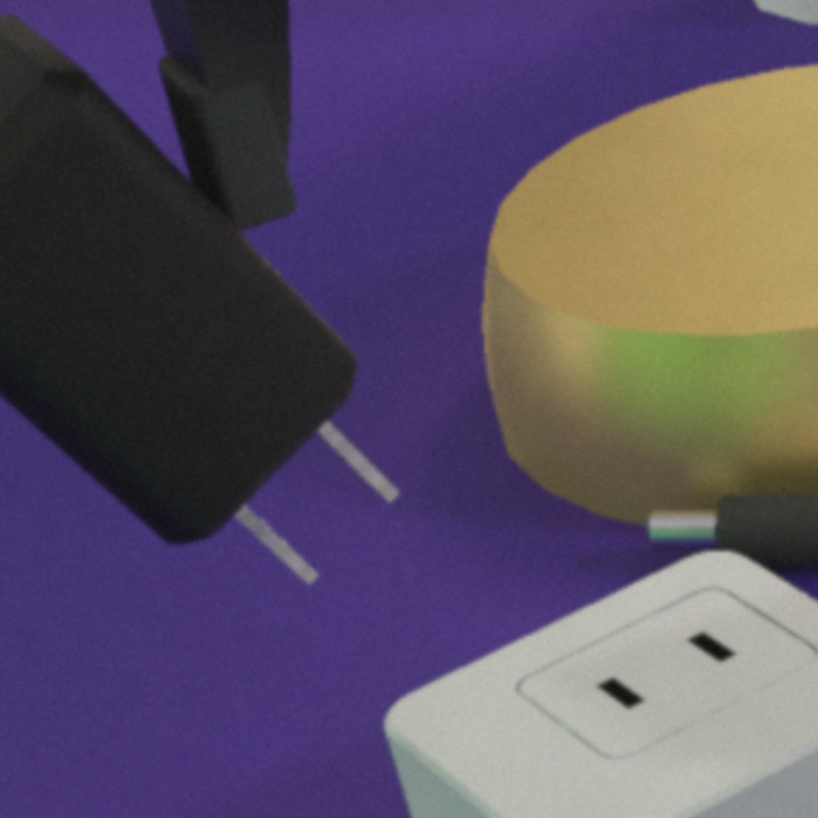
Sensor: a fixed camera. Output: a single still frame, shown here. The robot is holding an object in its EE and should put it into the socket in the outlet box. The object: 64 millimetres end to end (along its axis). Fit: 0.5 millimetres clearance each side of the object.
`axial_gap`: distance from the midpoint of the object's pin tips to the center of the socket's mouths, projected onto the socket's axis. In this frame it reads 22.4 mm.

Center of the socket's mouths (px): (666, 669)
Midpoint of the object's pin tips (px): (345, 530)
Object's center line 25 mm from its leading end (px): (196, 387)
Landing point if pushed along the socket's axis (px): (395, 696)

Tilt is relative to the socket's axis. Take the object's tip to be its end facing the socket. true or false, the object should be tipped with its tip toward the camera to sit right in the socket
true

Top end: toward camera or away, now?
toward

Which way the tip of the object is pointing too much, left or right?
It points too much to the right.

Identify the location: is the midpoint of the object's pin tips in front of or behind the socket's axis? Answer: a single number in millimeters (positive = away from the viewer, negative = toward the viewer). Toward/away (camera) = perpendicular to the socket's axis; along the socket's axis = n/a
8.6

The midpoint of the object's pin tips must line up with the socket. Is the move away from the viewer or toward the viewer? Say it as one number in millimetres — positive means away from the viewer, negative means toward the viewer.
-8.6

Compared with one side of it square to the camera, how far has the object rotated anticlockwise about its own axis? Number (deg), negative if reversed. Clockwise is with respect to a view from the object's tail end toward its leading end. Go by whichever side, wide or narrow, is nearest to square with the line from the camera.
0

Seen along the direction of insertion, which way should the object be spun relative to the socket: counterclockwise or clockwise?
It should be spun counterclockwise.

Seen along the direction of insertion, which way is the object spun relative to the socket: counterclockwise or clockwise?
It's spun clockwise.
